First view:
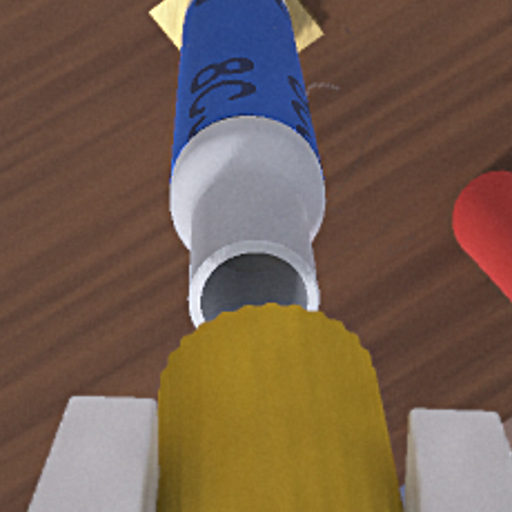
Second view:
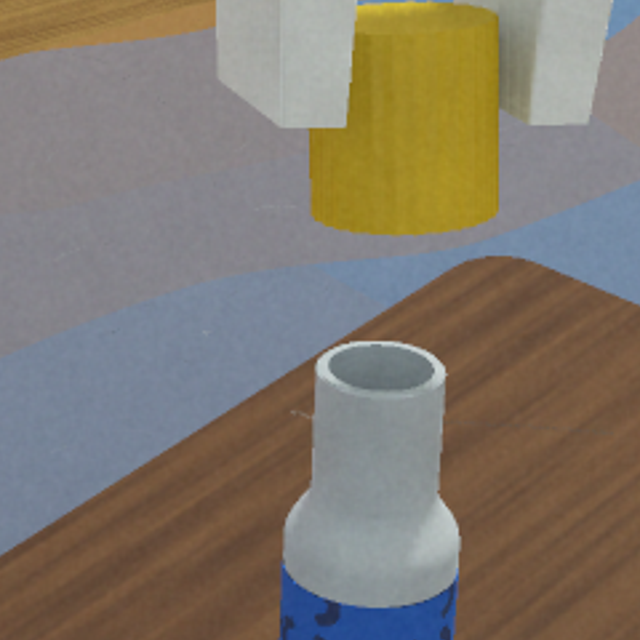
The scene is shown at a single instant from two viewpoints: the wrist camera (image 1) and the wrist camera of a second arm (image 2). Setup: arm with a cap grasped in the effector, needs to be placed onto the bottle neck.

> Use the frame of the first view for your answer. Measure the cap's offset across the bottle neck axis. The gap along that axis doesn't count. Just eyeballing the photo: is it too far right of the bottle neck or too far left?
It's too far right.
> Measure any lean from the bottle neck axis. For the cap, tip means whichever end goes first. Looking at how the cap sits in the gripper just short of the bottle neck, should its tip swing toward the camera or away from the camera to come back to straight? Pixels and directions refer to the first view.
Its tip should swing 8° away from the camera.
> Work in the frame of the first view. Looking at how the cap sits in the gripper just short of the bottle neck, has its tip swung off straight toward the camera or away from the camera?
Its tip has swung 8° toward the camera.
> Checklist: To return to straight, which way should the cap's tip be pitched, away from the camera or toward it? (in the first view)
The tip should be pitched 8° away from the camera.
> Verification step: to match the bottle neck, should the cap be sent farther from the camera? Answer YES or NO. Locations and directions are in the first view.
YES
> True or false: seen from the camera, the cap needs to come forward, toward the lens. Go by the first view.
False
